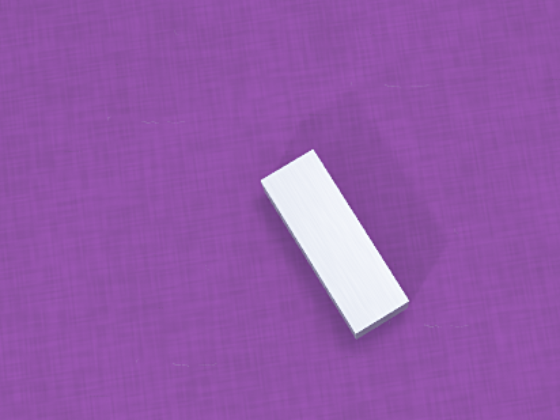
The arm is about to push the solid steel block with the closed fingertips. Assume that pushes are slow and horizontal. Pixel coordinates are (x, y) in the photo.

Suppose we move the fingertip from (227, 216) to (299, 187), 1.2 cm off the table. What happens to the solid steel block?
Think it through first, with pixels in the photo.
In the photo, it goes mostly right.
The center of mass is at (334, 244).
The push's line passes above the center of mass.
Pushing right, above the center of mass, turns it clockwise.
Answer: It slides, and turns clockwise by about 20° (seen from above).
